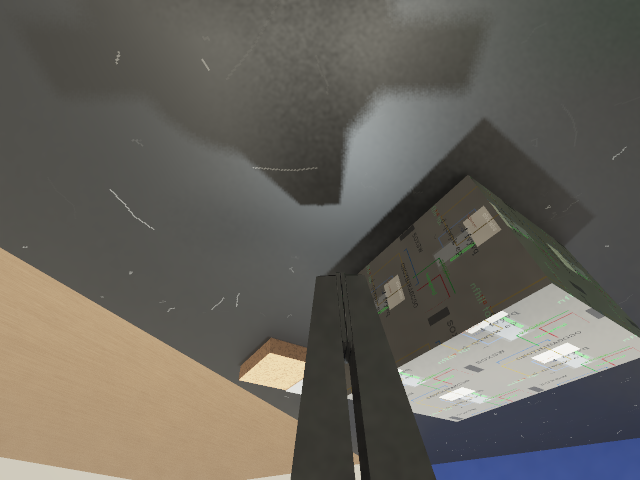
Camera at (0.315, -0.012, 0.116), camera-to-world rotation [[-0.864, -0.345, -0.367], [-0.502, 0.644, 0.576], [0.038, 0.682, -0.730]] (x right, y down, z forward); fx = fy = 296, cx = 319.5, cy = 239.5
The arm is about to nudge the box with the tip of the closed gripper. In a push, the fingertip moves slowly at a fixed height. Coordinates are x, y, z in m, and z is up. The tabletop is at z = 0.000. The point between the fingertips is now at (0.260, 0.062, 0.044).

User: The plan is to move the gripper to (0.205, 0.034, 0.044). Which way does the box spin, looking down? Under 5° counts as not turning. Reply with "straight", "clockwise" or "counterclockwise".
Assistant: clockwise

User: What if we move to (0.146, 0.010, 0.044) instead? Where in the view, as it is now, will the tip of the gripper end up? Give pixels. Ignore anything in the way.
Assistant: (627, 293)

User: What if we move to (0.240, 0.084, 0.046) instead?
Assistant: (351, 329)

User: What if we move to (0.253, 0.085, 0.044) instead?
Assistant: (324, 317)

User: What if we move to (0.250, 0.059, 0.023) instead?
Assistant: (356, 251)

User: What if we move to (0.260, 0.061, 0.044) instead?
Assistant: (340, 284)
